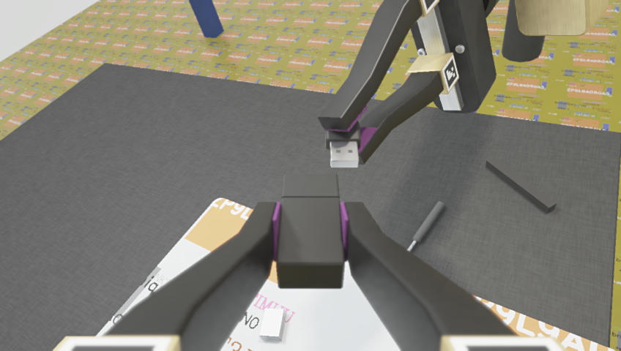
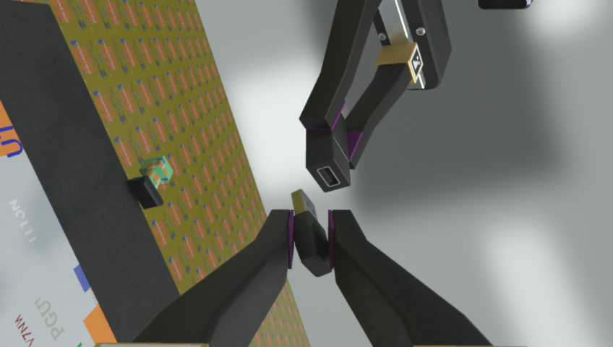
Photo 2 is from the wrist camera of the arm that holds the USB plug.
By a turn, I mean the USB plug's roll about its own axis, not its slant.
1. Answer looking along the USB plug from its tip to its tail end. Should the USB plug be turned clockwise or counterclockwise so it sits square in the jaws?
counterclockwise

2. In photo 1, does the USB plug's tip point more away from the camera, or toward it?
toward

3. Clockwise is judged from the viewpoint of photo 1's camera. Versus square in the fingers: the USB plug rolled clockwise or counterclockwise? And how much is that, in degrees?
clockwise, 25°

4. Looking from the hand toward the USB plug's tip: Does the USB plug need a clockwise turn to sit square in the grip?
yes
